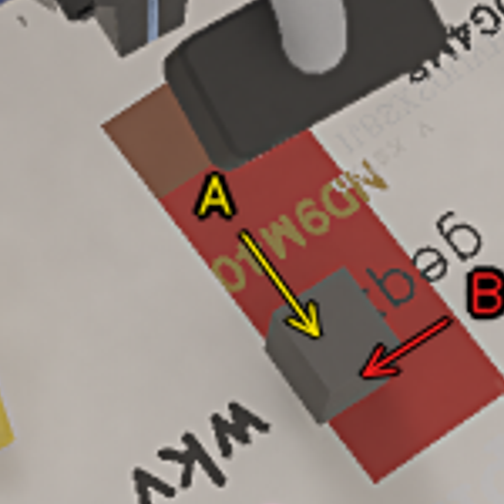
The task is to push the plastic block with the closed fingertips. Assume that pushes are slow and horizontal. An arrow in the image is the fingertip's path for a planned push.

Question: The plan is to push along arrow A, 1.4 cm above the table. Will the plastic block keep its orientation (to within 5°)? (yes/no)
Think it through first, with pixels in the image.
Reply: The push goes from (243, 234) to (316, 334).
In the image, it goes mostly down.
The center of mass is at (331, 347). Projected to the push's height, it's at (330, 352).
The push's line passes through the center of mass.
Pushing down, through the center of mass, slides it with almost no turn.
Answer: yes
